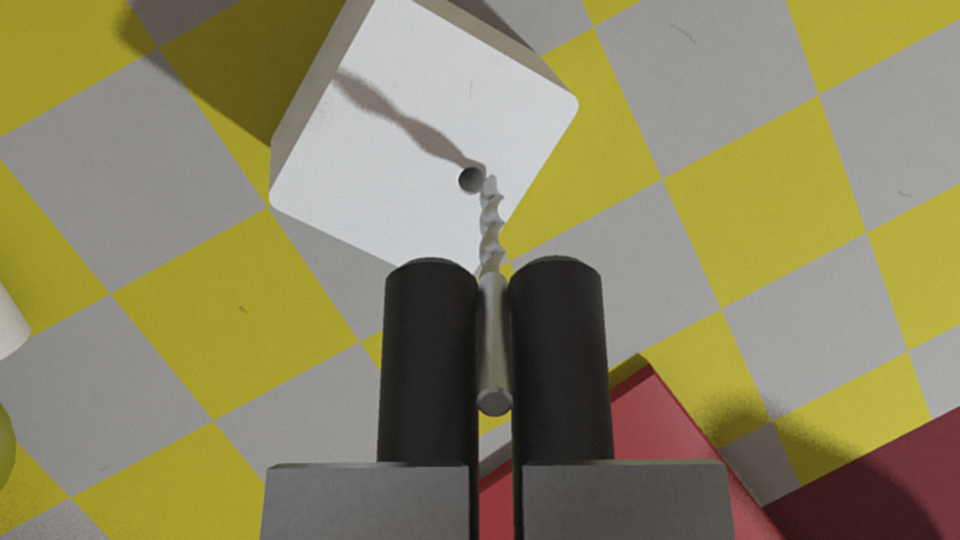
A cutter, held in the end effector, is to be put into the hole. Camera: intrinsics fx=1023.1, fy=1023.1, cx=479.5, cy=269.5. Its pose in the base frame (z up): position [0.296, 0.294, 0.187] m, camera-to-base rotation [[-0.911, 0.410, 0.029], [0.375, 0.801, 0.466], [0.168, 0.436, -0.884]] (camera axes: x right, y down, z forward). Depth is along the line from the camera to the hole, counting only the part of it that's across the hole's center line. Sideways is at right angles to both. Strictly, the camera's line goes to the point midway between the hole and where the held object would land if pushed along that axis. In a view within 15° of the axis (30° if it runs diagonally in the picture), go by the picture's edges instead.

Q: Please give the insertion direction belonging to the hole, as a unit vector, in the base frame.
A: [0.00, 0.00, -1.00]

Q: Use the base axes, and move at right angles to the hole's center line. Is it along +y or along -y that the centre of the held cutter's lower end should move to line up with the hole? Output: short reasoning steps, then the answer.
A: Move right ≈ -2.7 mm, along [-1.00, -0.02, 0.00]
Move farther from the camera ≈ -1.7 mm, along [-0.02, 1.00, 0.00]
y: -2.7 × -0.02 + -1.7 × 1.0 = -1.6 mm
Answer: -y

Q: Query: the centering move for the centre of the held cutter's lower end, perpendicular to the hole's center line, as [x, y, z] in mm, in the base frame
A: [2.8, -1.7, 0.0]

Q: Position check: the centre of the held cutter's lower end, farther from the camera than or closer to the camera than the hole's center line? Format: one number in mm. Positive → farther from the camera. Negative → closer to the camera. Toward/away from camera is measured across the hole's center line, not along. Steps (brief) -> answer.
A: Leading end at (491,185), hole at (471,180)
Gap along the axis ≈ 1.7 mm
Pushed straight in, it lands at (490,181)
Its miss has a component of 9.3 px farther from the camera
Scale that way ≈ 5.45 px/mm
Offset = 9.3 / 5.45 = 1.7 mm
Answer: 1.7

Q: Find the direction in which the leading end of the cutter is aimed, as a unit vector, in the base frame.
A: [-0.16, 0.05, -0.98]

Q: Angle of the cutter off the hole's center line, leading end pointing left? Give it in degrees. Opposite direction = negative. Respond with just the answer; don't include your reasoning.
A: -9

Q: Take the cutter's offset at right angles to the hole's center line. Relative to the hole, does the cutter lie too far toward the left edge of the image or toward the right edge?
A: It lies too far toward the right edge.
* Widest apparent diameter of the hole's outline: 27 px
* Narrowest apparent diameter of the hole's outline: 24 px
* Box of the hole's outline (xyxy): [458, 167, 484, 192]
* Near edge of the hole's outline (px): (466,169)
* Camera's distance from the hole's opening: 17.3 cm
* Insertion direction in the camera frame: [-0.17, -0.44, 0.88]
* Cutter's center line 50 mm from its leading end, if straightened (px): (563,330)
